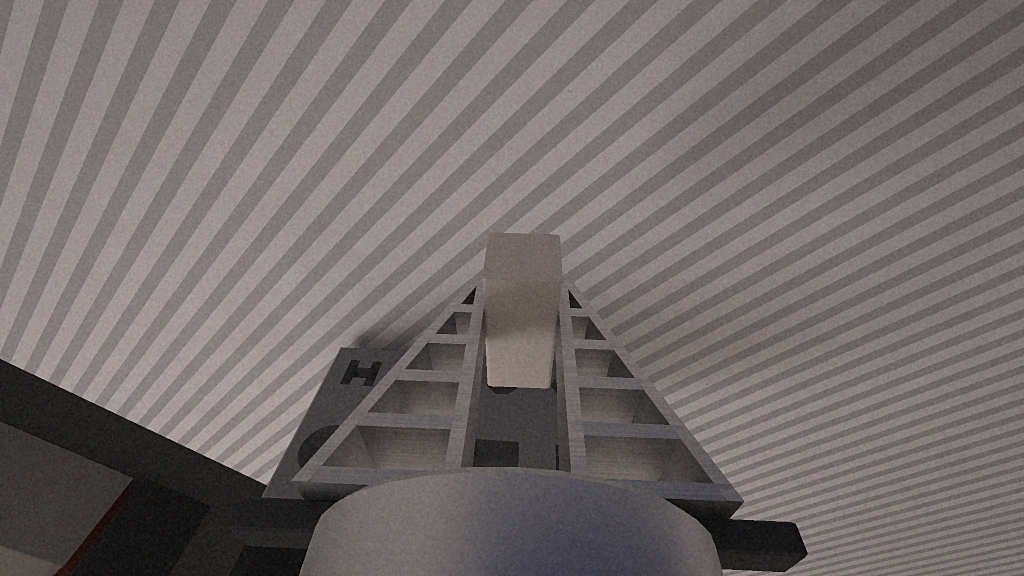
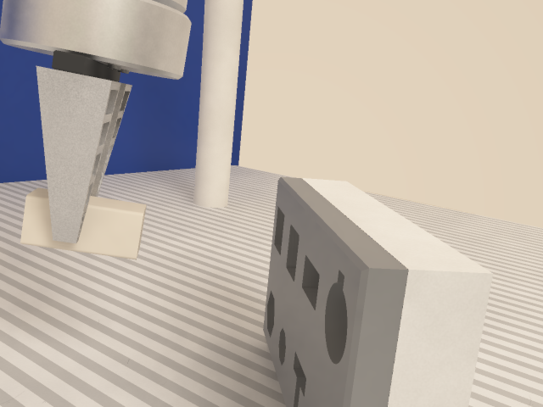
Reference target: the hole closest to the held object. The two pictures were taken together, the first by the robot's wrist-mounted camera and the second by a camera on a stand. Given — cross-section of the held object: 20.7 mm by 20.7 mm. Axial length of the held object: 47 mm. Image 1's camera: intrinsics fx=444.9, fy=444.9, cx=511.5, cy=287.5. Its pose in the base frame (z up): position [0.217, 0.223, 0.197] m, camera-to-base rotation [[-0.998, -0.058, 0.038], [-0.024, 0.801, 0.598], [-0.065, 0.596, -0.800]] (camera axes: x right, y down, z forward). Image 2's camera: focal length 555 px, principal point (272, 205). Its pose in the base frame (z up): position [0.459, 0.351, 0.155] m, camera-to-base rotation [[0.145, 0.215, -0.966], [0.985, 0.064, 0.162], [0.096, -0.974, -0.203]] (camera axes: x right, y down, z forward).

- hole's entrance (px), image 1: (494, 461)
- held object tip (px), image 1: (519, 362)
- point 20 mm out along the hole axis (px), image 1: (494, 433)
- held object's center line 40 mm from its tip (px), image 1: (522, 273)
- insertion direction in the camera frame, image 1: [-0.02, 0.80, 0.60]
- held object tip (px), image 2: (141, 231)
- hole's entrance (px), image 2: (292, 252)
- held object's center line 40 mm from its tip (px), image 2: (46, 217)
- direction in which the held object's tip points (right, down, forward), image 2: [0.97, 0.16, 0.19]
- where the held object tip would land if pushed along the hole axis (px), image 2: (289, 239)
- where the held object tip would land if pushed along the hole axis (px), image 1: (514, 469)

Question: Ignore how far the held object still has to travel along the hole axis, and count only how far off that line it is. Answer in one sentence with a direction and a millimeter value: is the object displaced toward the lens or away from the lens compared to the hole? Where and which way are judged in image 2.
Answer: It is displaced 8 mm away from the lens.

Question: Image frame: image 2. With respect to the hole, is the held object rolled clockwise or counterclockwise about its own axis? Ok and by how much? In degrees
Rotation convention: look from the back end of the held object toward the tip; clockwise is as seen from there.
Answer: counterclockwise, 1°

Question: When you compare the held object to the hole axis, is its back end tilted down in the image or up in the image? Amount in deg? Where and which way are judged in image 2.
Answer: up, 5°

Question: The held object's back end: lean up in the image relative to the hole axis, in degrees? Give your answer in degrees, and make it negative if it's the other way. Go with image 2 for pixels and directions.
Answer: 5
